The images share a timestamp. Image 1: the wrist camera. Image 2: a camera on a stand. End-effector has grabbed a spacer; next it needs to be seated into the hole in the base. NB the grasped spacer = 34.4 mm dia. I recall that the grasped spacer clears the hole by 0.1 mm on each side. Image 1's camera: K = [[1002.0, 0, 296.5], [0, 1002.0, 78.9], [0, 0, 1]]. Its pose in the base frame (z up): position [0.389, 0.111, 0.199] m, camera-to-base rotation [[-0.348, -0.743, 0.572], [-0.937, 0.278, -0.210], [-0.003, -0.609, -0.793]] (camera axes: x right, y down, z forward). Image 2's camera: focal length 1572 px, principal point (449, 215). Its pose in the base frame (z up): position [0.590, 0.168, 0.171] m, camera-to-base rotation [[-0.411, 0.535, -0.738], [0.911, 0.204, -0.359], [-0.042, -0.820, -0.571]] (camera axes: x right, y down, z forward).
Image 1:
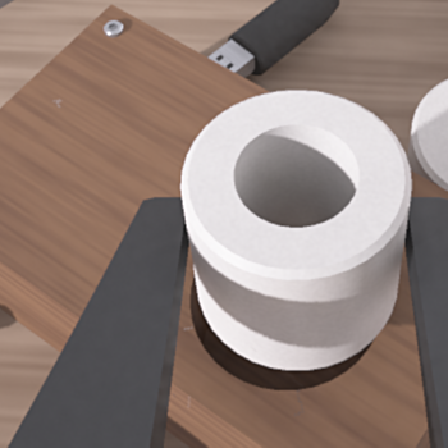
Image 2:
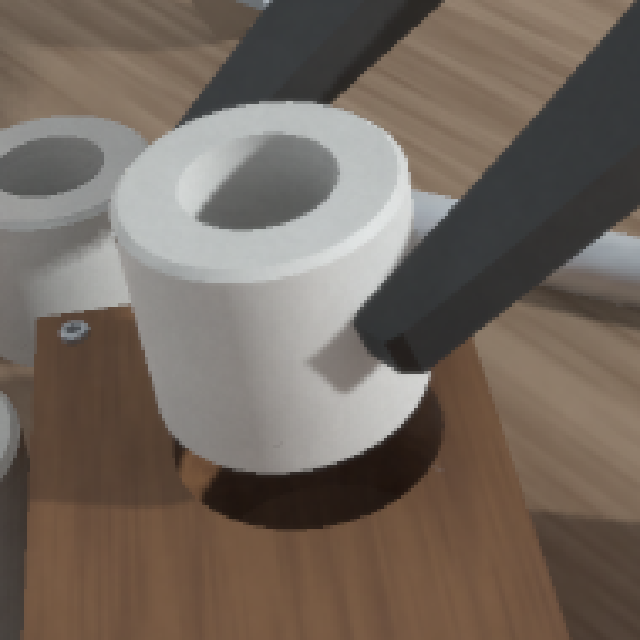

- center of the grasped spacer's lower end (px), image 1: (297, 275)
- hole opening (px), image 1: (286, 295)
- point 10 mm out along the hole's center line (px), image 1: (286, 269)
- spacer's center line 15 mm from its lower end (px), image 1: (297, 228)
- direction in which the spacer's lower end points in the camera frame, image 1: [0.01, 0.65, 0.76]
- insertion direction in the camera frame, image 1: [0.00, 0.61, 0.79]
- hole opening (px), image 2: (308, 430)
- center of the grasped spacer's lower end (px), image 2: (294, 372)
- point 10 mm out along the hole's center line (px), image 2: (301, 371)
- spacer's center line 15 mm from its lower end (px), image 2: (276, 280)
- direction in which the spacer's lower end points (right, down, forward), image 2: [0.08, 0.79, 0.60]
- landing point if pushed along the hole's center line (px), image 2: (300, 422)
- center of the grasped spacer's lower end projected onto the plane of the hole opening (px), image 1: (297, 297)
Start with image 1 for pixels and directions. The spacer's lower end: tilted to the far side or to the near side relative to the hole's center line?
near side
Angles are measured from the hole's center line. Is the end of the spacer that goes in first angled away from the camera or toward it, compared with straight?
toward
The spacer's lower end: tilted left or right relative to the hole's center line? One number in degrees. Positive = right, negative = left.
0
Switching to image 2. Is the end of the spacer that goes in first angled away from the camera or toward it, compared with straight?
away
